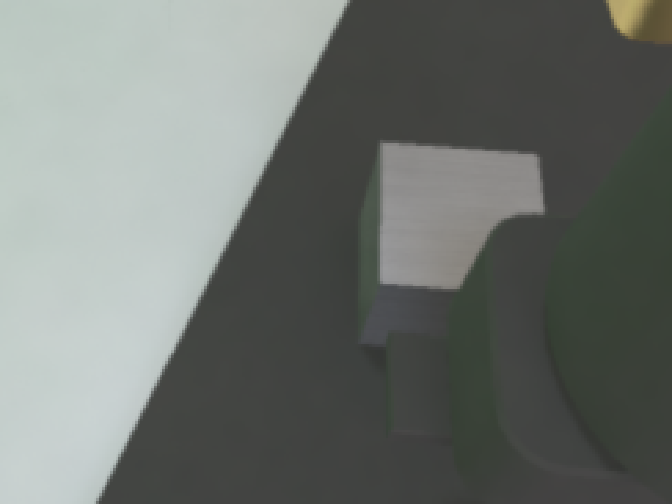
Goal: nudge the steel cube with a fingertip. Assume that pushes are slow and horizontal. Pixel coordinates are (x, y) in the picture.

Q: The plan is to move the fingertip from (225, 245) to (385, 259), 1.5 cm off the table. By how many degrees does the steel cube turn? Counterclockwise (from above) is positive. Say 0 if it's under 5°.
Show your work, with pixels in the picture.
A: In the picture, it goes mostly right.
The center of mass is at (444, 252). Projected to the push's height, it's at (439, 262).
The push's line passes through the center of mass.
Pushing right, through the center of mass, slides it with almost no turn.
Answer: 0
